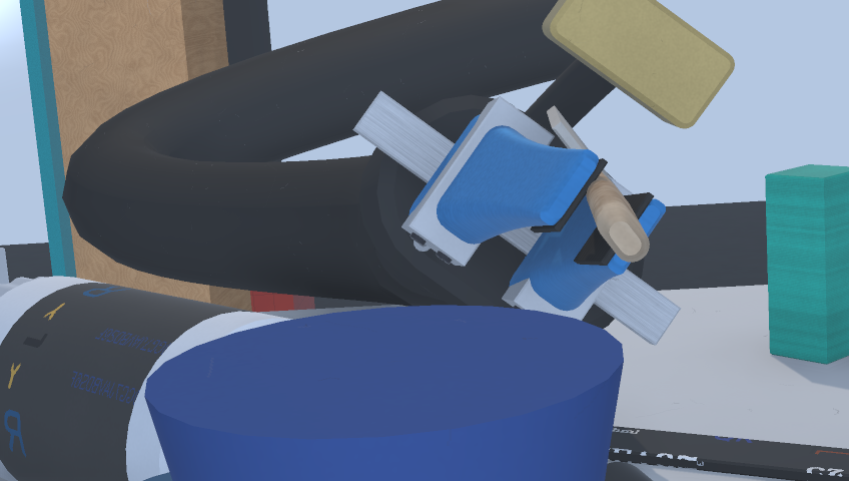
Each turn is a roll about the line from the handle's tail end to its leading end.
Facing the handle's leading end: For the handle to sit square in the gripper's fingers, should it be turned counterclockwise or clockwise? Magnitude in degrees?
Counterclockwise, 15°

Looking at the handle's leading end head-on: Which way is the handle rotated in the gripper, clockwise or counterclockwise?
Clockwise
